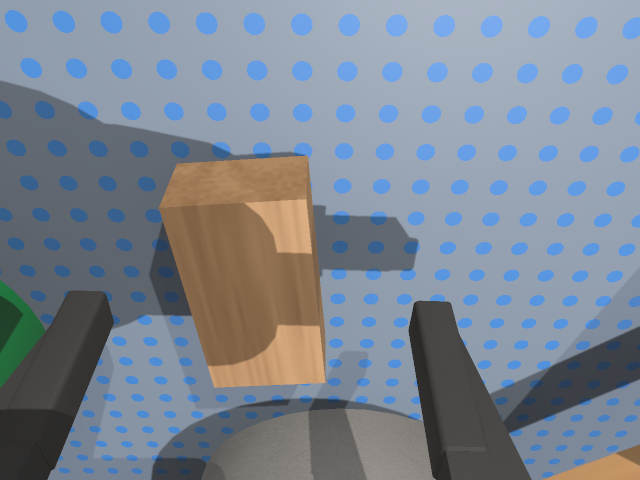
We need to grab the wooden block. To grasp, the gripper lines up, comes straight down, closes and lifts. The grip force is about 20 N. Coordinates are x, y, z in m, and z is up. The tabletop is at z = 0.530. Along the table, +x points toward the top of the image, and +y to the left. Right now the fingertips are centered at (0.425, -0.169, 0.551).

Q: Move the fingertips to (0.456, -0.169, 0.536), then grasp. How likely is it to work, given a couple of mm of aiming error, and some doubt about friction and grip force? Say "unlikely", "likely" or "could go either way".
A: could go either way
